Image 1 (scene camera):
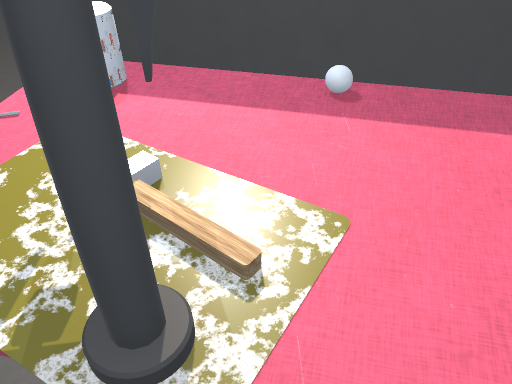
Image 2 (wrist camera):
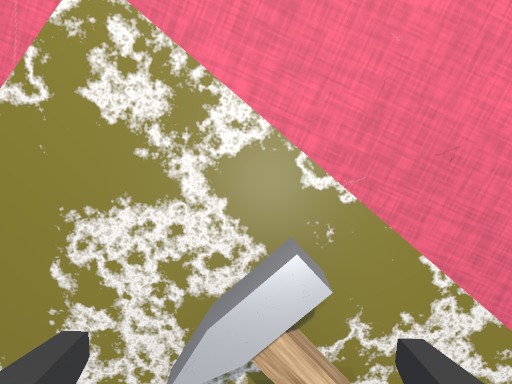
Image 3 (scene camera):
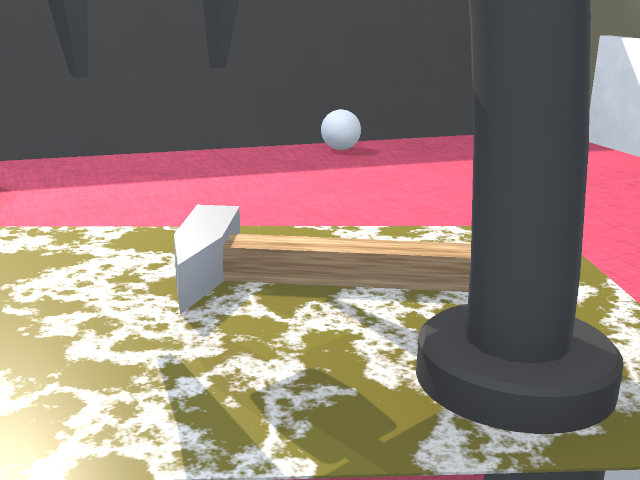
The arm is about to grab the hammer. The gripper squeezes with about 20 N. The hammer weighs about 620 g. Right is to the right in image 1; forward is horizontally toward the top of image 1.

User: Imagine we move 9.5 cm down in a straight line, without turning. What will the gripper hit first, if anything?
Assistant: Nothing
